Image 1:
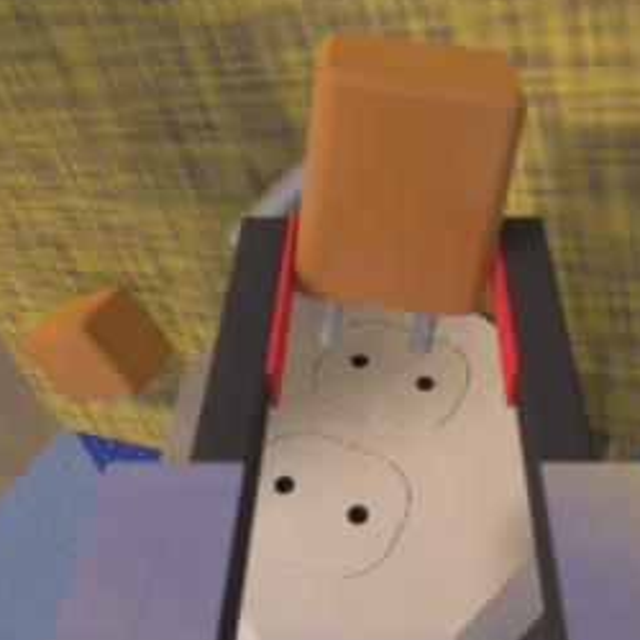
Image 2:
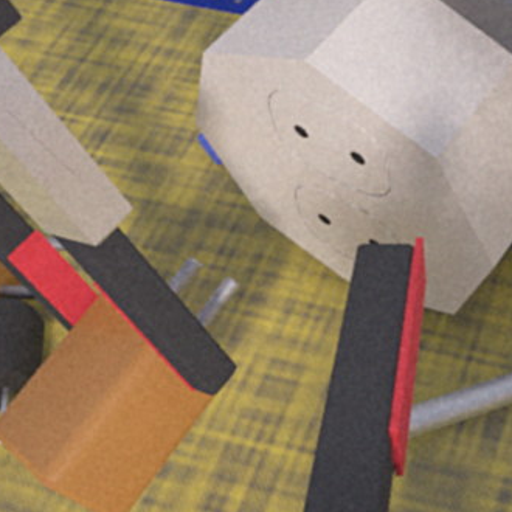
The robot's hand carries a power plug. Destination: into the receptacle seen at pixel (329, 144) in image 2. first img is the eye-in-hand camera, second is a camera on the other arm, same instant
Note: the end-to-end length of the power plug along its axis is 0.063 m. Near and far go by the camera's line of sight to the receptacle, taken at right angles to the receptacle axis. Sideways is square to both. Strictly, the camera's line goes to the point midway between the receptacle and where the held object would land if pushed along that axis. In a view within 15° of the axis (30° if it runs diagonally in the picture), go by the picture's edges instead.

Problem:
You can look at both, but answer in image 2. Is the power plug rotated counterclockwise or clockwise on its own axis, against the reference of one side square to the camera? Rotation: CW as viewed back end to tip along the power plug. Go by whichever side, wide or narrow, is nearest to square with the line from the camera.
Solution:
clockwise
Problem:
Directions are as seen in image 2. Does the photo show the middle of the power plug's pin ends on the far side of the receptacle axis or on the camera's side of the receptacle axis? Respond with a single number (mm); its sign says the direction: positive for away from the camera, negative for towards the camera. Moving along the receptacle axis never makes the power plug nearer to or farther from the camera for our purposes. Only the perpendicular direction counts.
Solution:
15.4
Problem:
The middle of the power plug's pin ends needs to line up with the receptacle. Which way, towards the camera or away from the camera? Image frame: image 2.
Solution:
towards
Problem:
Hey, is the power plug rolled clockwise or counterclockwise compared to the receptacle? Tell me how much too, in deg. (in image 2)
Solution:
counterclockwise, 24°
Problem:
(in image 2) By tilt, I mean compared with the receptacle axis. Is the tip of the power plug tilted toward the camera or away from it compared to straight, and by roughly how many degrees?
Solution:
Toward the camera, 13°
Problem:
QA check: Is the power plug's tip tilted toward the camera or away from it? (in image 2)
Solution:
The tip is tilted 13° toward the camera.
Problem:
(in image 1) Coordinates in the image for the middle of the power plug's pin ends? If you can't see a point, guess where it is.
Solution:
(374, 346)
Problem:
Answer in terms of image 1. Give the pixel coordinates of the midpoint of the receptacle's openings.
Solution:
(320, 499)
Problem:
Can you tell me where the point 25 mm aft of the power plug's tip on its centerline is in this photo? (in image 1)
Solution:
(391, 243)
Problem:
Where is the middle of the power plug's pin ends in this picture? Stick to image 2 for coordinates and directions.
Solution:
(214, 271)
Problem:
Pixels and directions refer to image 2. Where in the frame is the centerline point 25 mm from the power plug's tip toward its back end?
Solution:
(152, 349)
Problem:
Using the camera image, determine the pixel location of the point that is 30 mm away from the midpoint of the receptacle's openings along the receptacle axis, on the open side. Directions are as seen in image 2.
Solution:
(259, 222)
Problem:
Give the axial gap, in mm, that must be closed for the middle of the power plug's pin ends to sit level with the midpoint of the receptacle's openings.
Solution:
42.3 mm
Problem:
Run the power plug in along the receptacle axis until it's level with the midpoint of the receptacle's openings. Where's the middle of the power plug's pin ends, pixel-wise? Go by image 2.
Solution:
(312, 163)
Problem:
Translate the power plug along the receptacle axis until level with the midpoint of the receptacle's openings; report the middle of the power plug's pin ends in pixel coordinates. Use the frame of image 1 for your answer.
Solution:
(377, 467)
